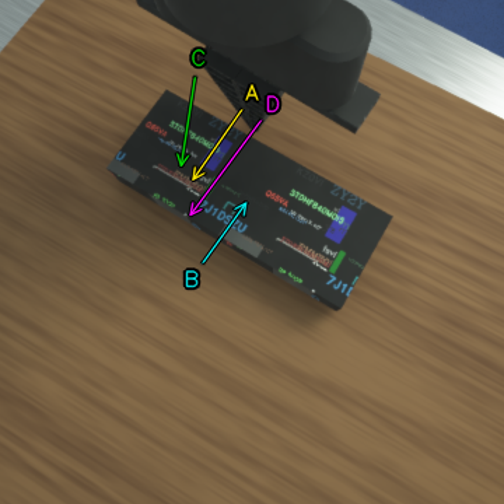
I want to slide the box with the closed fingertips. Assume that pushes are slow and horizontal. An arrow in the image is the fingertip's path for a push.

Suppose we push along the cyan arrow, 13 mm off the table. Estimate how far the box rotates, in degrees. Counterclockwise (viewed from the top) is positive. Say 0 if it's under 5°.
0

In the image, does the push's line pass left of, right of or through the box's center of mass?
Through it

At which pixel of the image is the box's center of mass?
(249, 198)

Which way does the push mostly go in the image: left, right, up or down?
up
